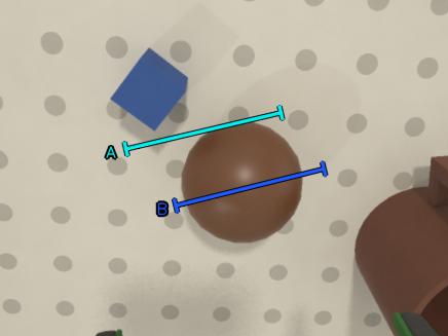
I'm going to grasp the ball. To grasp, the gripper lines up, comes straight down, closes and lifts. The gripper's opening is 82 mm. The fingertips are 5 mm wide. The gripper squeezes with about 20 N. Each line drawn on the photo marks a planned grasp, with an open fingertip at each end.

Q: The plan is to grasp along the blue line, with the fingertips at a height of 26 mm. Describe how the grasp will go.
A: It's held firmly, and lifts cleanly.
